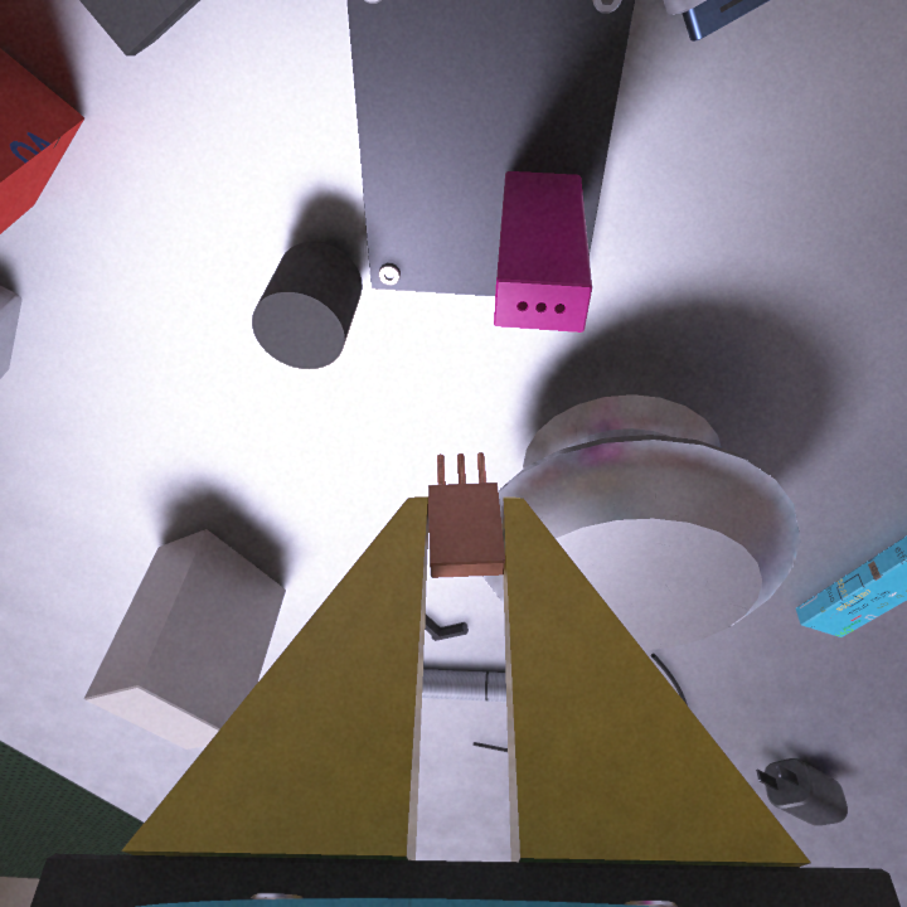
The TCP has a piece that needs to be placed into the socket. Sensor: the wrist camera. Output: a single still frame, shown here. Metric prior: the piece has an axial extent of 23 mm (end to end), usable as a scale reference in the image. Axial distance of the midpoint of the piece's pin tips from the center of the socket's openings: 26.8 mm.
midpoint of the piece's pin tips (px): (460, 455)
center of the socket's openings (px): (541, 307)
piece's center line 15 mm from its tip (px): (464, 528)
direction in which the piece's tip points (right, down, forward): [-0.04, -0.78, 0.62]
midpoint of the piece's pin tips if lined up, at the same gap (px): (541, 402)
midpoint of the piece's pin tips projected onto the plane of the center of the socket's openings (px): (471, 360)

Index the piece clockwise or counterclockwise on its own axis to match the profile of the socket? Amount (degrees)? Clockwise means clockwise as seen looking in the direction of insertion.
clockwise, 1°

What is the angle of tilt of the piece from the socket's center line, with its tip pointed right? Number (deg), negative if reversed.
-7

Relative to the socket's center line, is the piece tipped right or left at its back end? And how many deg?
right, 7°

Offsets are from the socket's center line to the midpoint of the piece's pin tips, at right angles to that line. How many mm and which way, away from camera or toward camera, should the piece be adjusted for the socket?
13 mm toward the camera.

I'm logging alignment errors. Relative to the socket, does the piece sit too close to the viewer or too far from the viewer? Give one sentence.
It sits too far from the viewer.

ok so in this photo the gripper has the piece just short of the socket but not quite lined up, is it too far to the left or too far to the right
too far to the left

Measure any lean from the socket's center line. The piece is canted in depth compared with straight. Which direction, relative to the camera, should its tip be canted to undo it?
Away from the camera
